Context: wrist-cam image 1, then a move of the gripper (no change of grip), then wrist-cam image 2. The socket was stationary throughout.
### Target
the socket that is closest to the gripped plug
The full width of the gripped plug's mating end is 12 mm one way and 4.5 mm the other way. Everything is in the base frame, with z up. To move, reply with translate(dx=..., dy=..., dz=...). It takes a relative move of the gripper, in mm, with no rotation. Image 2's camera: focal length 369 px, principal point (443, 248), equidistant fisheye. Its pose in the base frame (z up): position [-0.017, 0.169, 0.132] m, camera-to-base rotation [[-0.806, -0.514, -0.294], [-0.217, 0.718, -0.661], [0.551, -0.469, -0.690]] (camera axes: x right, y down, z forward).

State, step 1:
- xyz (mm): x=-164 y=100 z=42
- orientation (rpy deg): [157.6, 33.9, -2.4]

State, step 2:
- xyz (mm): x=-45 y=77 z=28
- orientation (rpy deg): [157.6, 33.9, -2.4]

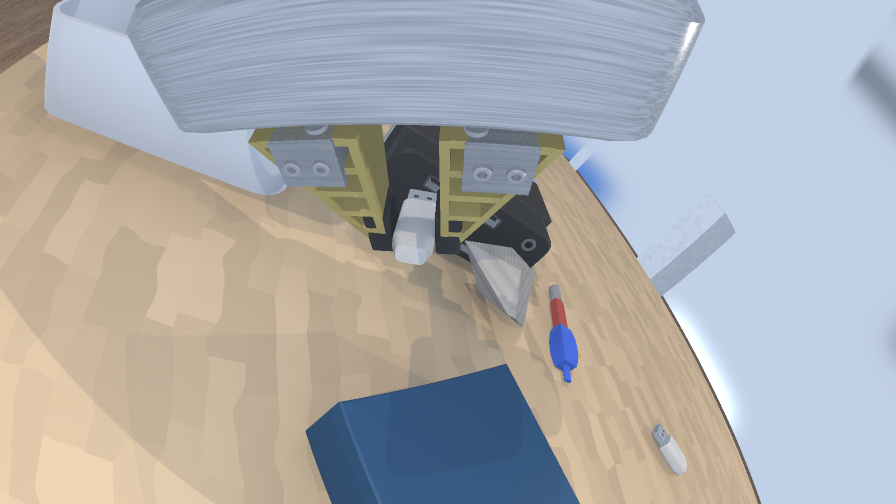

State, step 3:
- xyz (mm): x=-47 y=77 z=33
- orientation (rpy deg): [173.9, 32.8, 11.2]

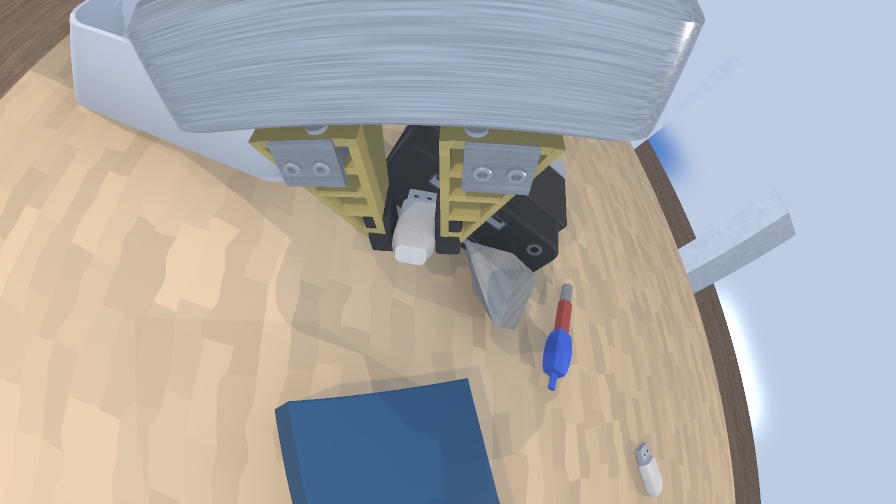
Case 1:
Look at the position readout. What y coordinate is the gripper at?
77
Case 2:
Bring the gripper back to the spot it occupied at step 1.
translate(dx=-117, dy=23, dz=9)
